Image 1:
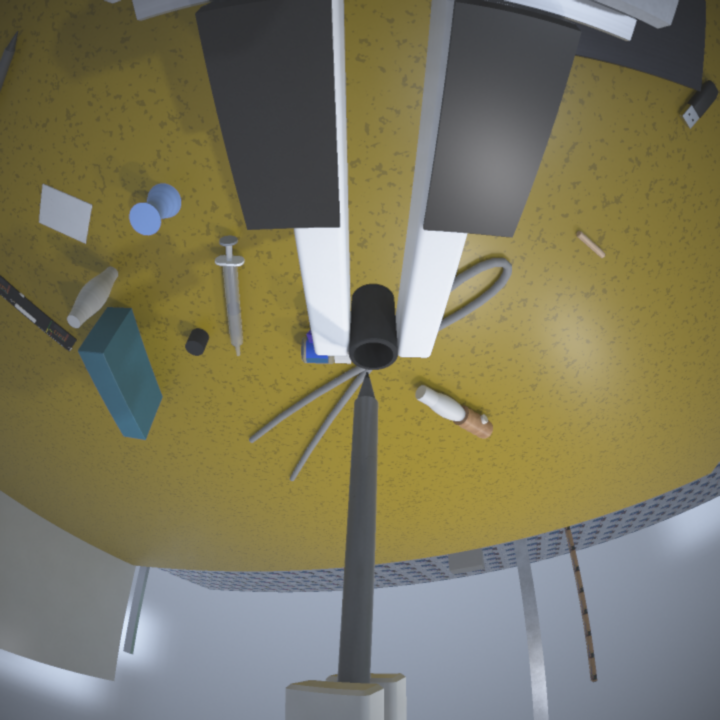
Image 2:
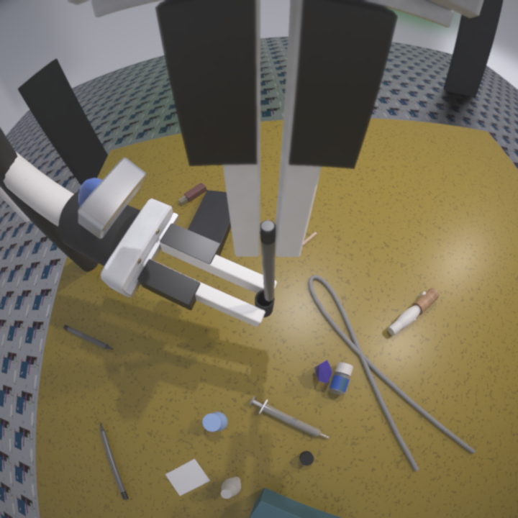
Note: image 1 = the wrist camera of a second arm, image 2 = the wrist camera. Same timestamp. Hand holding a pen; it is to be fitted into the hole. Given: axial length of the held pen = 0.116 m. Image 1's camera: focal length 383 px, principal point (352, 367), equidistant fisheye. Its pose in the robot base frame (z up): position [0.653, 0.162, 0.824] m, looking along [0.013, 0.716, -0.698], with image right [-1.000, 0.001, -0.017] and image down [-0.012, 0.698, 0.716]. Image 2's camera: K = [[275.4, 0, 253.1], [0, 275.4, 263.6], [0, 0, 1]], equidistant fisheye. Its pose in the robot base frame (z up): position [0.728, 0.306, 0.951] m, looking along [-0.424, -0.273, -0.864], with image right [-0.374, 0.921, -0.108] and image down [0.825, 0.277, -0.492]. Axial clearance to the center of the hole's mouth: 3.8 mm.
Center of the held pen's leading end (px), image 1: (367, 372)
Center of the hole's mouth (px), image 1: (373, 355)
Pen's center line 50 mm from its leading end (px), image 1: (362, 504)
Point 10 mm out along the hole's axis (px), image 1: (373, 378)
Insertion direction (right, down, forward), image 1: [0.03, -0.79, 0.62]
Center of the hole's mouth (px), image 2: (264, 298)
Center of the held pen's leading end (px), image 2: (269, 301)
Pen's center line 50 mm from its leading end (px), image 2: (268, 278)
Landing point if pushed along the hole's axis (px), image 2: (269, 302)
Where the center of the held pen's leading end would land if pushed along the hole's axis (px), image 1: (367, 364)
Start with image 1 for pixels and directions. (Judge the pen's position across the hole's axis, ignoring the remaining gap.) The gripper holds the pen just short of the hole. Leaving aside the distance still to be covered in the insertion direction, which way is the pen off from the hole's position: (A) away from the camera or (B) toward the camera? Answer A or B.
A
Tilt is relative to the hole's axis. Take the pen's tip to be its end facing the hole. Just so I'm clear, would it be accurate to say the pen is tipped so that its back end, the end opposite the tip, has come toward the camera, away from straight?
Yes
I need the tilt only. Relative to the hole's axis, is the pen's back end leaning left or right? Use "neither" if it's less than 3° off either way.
neither
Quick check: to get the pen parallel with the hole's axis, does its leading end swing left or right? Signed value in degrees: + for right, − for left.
-1
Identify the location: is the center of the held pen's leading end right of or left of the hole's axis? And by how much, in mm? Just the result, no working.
Left, 2.2 mm
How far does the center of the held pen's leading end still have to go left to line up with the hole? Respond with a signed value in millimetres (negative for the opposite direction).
-2.2
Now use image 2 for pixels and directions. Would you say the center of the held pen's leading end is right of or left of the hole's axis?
Right
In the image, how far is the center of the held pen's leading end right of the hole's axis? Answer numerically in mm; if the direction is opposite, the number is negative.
+4.3
